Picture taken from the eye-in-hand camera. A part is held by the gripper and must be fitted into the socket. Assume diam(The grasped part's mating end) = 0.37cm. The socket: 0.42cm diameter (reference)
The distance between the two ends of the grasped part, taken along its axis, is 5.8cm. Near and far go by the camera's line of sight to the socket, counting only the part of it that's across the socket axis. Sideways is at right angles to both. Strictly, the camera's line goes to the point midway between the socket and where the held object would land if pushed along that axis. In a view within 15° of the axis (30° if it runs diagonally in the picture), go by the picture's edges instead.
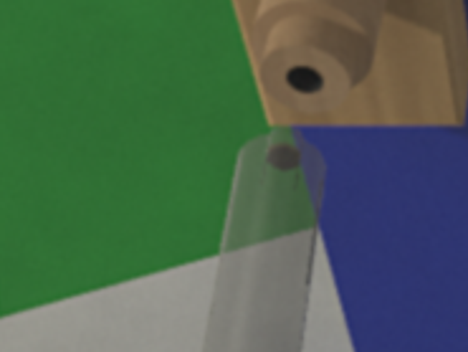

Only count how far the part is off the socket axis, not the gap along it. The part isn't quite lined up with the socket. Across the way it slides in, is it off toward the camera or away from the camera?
away
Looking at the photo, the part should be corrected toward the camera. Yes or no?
Yes
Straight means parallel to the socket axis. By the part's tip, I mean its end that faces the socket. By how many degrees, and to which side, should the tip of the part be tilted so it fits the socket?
3.5° to the right
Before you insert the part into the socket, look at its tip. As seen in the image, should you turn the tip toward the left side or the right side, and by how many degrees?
The right side, 3.5 degrees
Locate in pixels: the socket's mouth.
[304, 79]
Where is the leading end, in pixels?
[286, 136]
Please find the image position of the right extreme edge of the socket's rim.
[322, 84]
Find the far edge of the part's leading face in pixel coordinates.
[284, 147]
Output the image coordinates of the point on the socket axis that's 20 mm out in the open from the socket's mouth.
[273, 203]
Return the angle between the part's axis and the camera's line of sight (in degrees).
44.4
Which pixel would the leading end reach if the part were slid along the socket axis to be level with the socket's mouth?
[299, 88]
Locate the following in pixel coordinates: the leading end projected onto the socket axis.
[292, 128]
